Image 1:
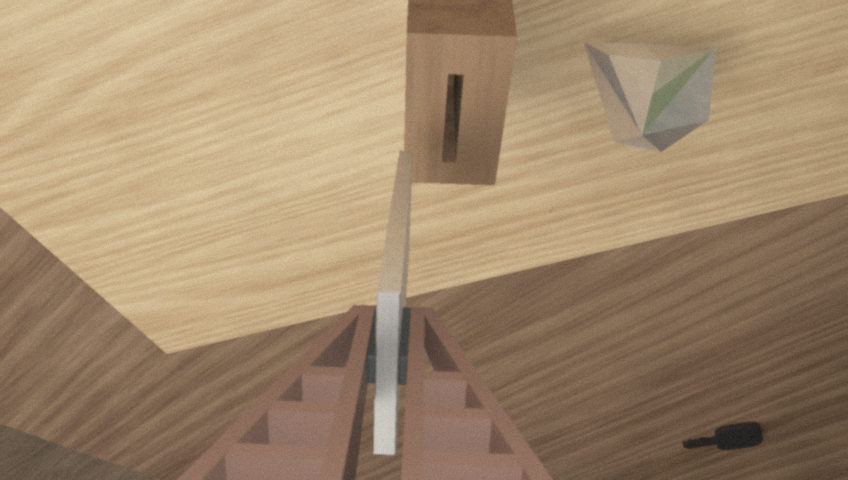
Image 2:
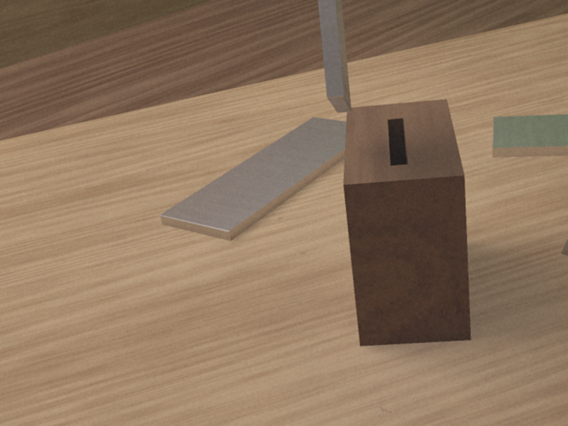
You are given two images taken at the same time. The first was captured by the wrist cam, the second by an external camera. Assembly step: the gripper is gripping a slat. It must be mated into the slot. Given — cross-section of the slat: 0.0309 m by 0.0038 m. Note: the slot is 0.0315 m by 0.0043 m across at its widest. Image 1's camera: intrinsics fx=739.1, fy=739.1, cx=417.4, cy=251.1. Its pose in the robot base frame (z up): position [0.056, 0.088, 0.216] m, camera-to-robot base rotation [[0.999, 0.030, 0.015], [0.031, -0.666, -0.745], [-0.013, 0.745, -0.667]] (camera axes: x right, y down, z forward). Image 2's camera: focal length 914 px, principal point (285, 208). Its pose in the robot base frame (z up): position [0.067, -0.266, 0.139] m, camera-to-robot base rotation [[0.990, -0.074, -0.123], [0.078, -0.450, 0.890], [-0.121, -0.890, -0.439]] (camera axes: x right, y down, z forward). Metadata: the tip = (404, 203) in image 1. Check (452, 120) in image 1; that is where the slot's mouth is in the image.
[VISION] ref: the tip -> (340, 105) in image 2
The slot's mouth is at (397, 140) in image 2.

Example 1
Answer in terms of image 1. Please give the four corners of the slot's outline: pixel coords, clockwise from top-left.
(447, 73), (464, 74), (455, 162), (441, 162)
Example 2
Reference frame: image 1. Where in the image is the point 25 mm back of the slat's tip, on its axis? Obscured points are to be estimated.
(401, 232)
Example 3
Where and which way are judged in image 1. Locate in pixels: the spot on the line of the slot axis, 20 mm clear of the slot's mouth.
(453, 167)
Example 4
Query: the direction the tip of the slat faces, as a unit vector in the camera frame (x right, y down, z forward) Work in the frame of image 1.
[0.01, -0.36, 0.93]
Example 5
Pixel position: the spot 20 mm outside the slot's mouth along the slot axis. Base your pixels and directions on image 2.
(391, 67)
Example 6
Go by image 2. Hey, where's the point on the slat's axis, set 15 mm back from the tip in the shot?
(334, 42)
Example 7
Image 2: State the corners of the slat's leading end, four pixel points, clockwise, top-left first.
(326, 98), (343, 96), (351, 111), (336, 113)
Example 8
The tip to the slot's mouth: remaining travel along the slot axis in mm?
17.1 mm
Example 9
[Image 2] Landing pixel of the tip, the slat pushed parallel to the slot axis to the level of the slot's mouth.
(346, 170)
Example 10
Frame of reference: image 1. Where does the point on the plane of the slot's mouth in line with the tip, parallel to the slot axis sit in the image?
(405, 163)
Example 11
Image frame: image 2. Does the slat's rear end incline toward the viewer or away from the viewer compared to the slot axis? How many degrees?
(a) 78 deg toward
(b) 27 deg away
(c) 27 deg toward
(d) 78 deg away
b
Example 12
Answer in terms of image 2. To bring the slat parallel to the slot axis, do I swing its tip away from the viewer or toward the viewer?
away
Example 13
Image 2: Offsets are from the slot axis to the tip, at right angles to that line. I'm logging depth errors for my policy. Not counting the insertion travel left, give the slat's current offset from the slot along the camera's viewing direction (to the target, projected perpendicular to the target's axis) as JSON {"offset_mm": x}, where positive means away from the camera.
{"offset_mm": -16.3}
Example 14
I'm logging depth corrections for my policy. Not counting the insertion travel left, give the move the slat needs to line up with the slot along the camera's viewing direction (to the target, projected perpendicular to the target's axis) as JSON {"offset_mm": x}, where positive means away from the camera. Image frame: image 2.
{"offset_mm": 16.3}
